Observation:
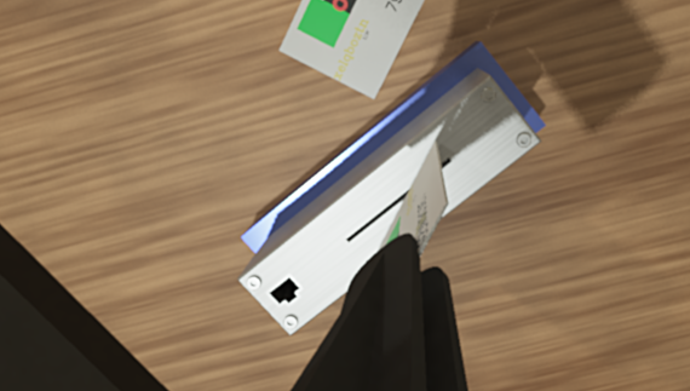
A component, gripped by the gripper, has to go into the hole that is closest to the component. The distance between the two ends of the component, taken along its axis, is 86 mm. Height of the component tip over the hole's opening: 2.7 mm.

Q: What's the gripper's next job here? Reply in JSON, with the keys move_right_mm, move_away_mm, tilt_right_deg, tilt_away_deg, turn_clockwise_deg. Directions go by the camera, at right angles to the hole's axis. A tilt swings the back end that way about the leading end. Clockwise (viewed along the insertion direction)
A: {"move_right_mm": -3.0, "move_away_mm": 1.6, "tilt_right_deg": 0, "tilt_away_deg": 0, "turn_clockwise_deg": 24}

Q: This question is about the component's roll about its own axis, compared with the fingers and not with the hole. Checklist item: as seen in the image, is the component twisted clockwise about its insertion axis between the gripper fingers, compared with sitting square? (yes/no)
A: No

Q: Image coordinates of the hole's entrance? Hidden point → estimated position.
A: (397, 200)

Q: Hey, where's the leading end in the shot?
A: (405, 199)

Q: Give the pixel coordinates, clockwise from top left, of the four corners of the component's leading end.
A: (433, 143), (435, 144), (378, 253), (376, 252)

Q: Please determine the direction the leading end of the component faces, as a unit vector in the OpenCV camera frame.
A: [0.00, -0.21, 0.98]

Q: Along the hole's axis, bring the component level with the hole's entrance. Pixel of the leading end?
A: (405, 197)
